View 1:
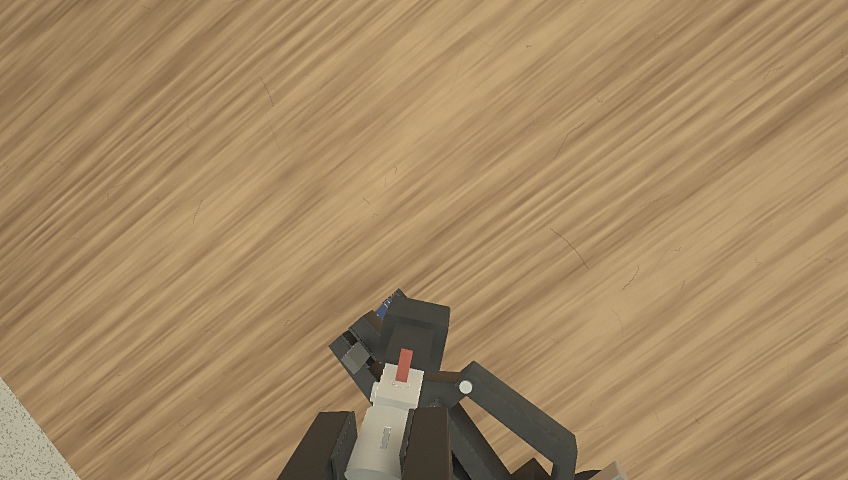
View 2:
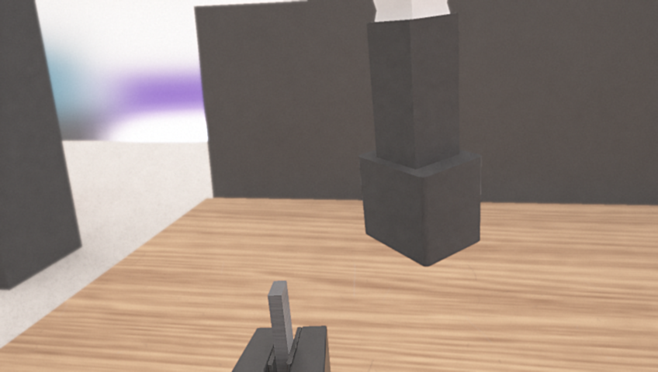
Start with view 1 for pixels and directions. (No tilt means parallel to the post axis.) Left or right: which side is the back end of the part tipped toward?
Right
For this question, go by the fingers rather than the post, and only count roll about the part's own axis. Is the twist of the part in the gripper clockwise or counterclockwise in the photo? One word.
clockwise
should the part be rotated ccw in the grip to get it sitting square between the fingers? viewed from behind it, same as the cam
yes
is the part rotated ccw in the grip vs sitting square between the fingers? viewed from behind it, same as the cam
no
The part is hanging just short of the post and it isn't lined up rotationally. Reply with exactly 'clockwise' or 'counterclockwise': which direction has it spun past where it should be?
counterclockwise
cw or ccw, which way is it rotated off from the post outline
ccw
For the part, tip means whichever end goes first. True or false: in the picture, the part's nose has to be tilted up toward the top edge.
False
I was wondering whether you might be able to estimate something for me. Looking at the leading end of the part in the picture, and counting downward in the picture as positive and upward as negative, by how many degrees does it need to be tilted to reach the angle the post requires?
+6°
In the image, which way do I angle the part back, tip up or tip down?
Tip down
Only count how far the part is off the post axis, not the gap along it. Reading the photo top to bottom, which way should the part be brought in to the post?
Toward the bottom
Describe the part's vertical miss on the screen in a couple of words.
Too far up
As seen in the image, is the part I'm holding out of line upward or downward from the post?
upward
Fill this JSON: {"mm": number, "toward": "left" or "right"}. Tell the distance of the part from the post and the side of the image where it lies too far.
{"mm": 25, "toward": "right"}
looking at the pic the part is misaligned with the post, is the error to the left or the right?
to the right
